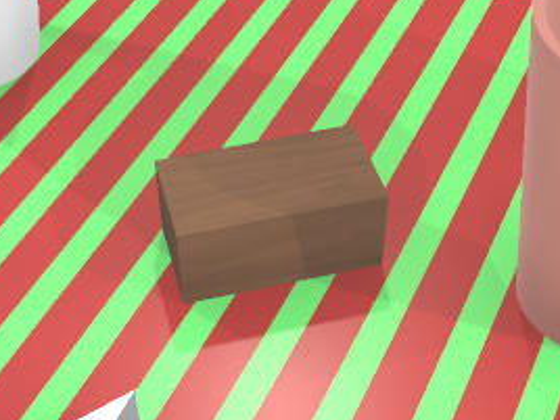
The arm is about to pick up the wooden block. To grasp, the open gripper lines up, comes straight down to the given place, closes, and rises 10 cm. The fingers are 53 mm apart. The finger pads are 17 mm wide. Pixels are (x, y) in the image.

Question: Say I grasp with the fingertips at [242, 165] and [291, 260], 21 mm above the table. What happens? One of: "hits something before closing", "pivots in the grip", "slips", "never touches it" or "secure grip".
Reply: secure grip
